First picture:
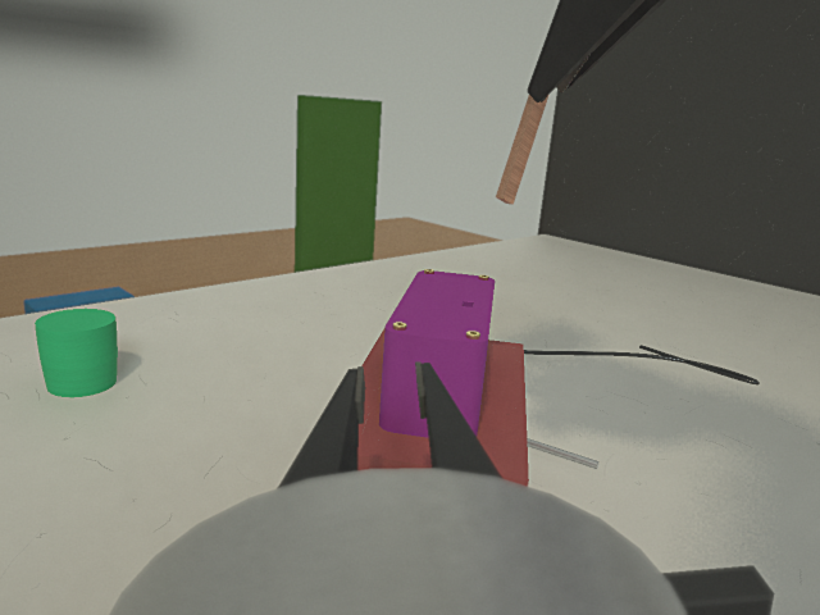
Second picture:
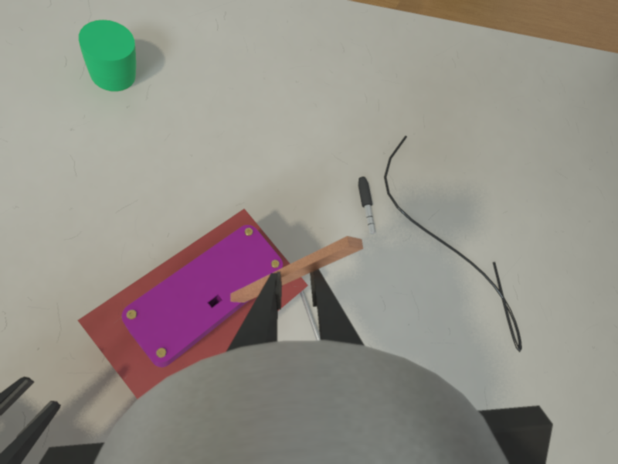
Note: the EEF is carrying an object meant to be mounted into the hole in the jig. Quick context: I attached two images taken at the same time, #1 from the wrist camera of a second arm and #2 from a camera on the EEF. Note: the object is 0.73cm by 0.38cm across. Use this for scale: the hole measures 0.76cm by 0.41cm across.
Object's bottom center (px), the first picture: (504, 201)
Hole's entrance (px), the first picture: (467, 303)
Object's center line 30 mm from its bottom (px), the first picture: (528, 127)
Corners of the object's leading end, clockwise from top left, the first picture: (495, 197), (503, 198), (513, 204), (505, 203)
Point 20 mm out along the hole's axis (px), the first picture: (472, 256)
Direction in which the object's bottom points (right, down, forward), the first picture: [-0.31, 0.95, 0.01]
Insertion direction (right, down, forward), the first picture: [-0.07, 0.95, 0.31]
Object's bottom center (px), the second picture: (237, 298)
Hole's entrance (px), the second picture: (215, 301)
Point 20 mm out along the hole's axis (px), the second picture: (218, 293)
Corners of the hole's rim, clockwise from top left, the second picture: (207, 302), (218, 294), (222, 299), (212, 307)
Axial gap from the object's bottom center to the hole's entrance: 43 mm
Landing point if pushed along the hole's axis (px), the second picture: (226, 313)
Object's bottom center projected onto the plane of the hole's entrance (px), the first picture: (491, 306)

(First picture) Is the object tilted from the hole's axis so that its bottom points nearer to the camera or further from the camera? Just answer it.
Nearer

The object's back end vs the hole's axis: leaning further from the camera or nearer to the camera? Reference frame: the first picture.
Further

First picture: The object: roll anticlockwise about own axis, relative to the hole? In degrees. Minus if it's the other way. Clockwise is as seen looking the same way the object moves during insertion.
-37

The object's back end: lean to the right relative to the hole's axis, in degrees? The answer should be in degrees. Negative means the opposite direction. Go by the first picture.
12

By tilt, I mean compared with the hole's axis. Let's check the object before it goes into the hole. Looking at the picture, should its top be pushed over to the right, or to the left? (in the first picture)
Left

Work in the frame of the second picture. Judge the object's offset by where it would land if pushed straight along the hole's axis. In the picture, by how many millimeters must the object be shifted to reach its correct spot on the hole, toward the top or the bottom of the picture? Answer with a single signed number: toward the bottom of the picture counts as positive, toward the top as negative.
-7 mm
